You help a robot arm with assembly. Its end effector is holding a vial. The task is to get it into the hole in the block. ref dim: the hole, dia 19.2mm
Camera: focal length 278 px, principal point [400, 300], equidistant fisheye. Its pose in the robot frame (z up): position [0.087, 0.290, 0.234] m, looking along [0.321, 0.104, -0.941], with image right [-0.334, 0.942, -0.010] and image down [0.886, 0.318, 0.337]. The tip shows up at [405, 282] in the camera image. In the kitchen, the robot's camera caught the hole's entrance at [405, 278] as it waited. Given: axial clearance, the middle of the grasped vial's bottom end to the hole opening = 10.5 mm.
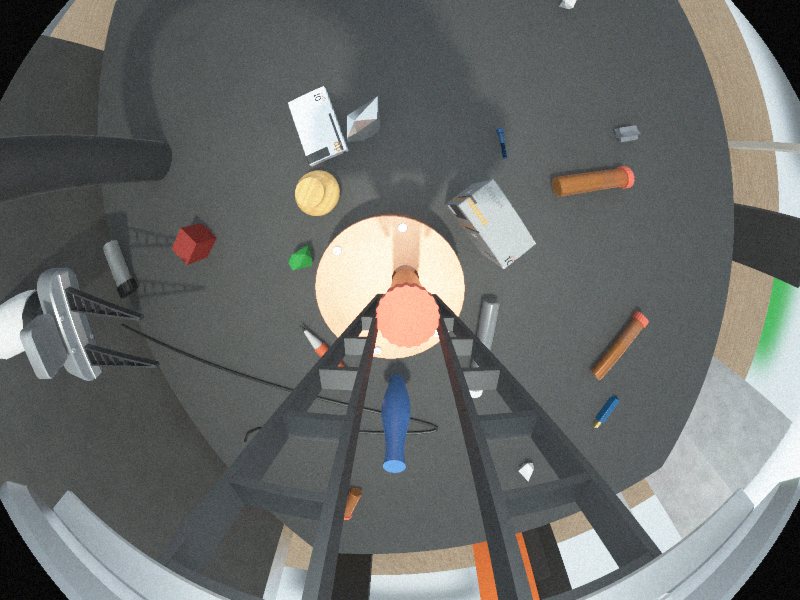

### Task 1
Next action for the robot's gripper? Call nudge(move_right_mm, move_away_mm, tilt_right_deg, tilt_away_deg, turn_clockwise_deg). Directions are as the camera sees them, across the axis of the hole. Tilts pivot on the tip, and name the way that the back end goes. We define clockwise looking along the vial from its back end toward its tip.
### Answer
nudge(0.0, -0.1, 0, 9, 0)

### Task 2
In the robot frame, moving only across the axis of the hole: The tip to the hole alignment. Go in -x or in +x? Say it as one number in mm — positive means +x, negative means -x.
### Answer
0

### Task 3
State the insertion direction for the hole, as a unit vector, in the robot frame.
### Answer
[0.00, 0.00, -1.00]

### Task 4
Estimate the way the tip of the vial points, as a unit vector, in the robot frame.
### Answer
[0.14, 0.05, -0.99]
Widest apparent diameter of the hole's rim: 27 px
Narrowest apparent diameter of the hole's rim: 26 px
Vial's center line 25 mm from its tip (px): [405, 288]
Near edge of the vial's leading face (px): [405, 270]
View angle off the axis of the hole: 15 degrees
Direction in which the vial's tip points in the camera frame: [0.01, -0.19, 0.98]
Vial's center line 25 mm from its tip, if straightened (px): [406, 294]
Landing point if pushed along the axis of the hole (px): [405, 278]
